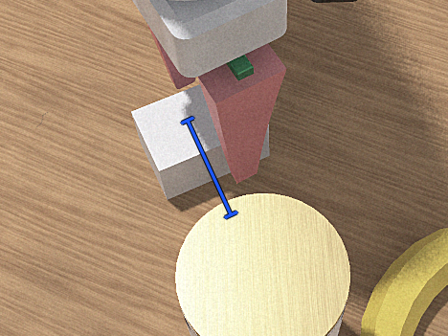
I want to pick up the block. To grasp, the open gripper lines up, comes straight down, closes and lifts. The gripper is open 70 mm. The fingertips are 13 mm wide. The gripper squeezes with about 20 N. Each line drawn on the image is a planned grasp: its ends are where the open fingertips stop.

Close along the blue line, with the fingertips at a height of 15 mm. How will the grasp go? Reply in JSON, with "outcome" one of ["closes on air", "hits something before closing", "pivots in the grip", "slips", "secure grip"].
{"outcome": "hits something before closing"}
